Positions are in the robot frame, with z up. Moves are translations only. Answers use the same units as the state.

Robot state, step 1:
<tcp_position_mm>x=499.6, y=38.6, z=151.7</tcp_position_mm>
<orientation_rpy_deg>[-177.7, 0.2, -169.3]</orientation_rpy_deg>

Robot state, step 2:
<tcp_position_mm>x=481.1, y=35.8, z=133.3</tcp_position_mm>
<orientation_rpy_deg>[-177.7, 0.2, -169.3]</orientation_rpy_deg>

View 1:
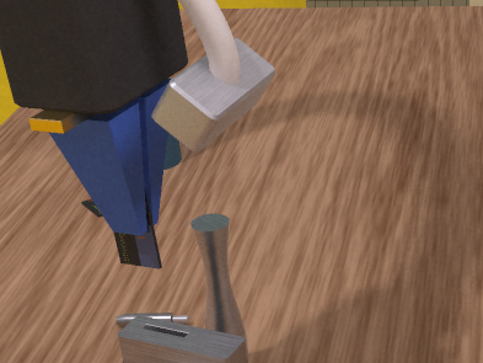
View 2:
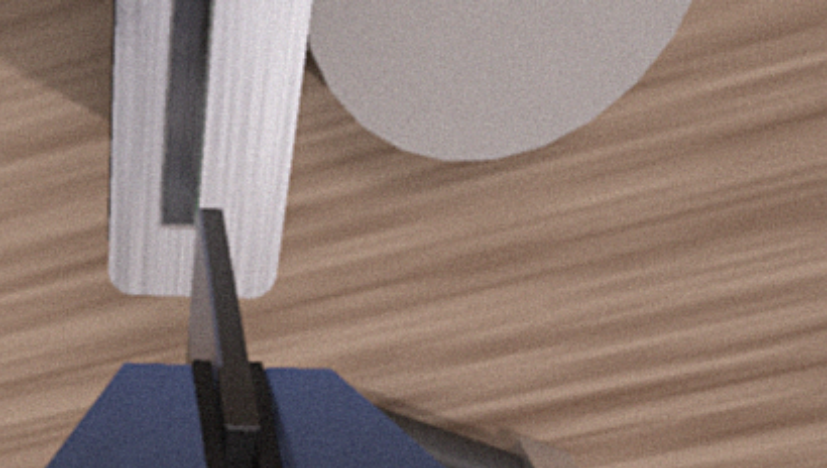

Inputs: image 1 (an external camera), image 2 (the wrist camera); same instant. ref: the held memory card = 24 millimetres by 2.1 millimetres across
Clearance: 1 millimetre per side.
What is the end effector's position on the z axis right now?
133.3

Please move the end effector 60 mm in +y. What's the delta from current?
x=0.0, y=60.0, z=0.0
